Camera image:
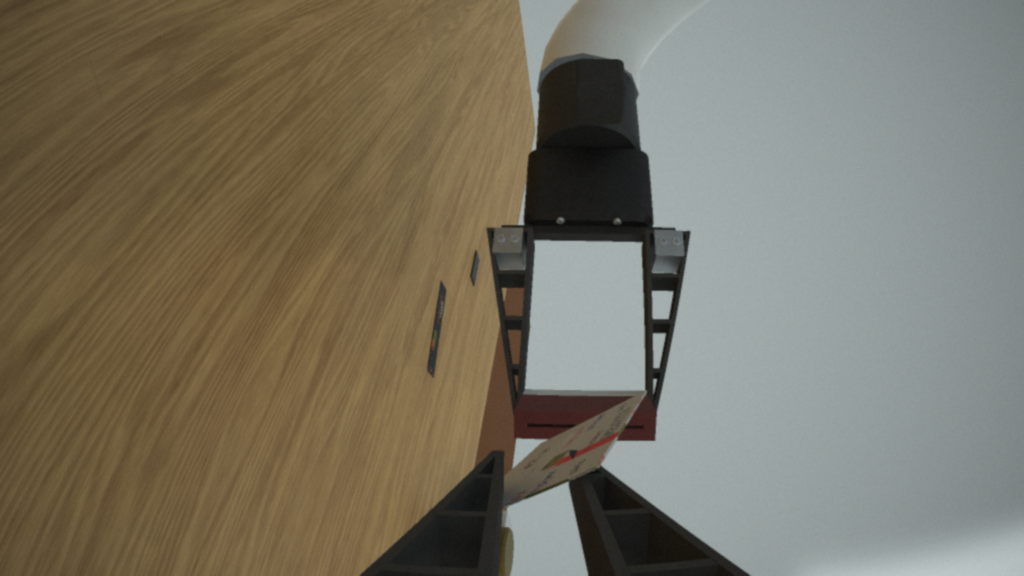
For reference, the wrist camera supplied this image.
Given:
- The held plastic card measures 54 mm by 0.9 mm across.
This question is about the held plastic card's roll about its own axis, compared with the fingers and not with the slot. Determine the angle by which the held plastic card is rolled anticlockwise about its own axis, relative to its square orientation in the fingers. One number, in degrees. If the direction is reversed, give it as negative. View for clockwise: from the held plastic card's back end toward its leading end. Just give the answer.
32
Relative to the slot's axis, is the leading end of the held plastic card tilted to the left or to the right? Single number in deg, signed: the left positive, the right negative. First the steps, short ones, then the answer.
Leading end at [591, 419]
50 mm back along its center line: [555, 459]
If it were straight, that would be at [594, 458]
The difference has a component of 39.4 px to the left
At about 2.96 px/mm, that's 39.4 / 2.96 = 13.3 mm
Its back end leans asin(13.3 / 50) = 15° that way, so its leading end points to the right
Final answer: -15
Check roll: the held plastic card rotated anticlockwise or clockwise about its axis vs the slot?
anticlockwise
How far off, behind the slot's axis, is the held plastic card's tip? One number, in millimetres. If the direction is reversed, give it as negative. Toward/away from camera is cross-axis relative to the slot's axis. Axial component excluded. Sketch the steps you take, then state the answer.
Leading end at [591, 419], slot at [585, 426]
Gap along the axis ≈ 17.6 mm
Pushed straight in, it lands at [591, 409]
Its miss has a component of 17.2 px toward the viewer
Scale that way ≈ 2.06 px/mm
Offset = 17.2 / 2.06 = 8.3 mm
Final answer: -8.3
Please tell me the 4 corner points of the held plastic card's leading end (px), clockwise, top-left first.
[543, 441], [643, 391], [644, 393], [544, 443]
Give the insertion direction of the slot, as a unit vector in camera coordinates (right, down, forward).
[0.13, -0.03, 0.99]
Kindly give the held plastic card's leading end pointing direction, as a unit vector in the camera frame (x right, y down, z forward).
[0.39, -0.05, 0.92]
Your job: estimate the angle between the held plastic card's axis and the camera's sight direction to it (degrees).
22 degrees
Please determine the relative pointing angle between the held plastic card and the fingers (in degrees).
22 degrees
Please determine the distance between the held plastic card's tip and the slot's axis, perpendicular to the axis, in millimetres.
8.9 mm
